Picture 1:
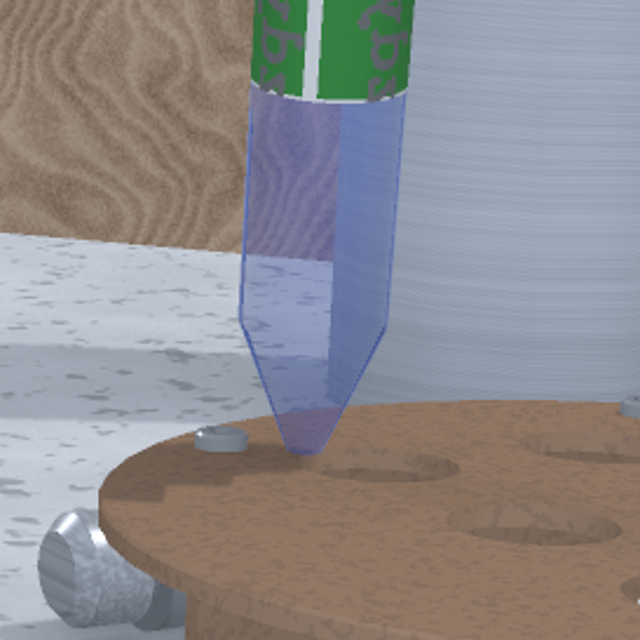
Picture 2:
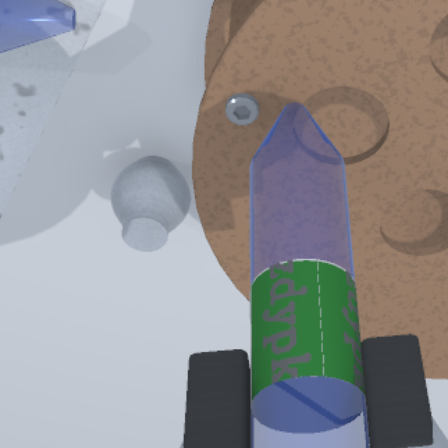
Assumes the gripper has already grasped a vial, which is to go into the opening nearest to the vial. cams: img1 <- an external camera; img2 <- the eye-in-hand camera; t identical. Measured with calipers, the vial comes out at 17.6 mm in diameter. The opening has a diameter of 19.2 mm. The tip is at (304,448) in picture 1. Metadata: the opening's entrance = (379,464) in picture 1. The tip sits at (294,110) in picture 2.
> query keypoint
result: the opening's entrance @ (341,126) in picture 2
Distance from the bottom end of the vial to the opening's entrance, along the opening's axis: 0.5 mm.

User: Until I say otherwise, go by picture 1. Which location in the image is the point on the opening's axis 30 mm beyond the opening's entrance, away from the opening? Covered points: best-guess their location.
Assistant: (395,205)
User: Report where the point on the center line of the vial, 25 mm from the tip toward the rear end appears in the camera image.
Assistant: (318,244)
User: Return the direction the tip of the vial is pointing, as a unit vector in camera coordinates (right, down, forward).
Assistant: [-0.04, 0.87, 0.49]
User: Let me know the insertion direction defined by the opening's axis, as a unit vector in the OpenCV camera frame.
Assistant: [-0.04, 0.94, 0.34]
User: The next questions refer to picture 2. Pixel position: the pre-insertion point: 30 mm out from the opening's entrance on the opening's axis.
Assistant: (348,225)
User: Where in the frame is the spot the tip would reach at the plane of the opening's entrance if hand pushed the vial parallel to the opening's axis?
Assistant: (294,109)
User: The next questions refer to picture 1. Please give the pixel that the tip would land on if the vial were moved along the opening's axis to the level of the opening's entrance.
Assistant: (304,452)
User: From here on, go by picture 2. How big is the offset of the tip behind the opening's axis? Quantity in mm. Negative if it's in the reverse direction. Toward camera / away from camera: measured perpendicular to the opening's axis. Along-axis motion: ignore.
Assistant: -4.6
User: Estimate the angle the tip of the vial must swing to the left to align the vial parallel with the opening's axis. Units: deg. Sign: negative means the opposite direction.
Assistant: -1
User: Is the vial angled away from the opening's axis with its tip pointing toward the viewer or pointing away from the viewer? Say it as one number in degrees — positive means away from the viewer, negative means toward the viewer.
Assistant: -9
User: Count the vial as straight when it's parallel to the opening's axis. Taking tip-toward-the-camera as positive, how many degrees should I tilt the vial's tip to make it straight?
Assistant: -9 degrees
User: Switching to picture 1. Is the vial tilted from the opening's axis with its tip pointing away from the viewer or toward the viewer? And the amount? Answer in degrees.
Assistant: 9° away
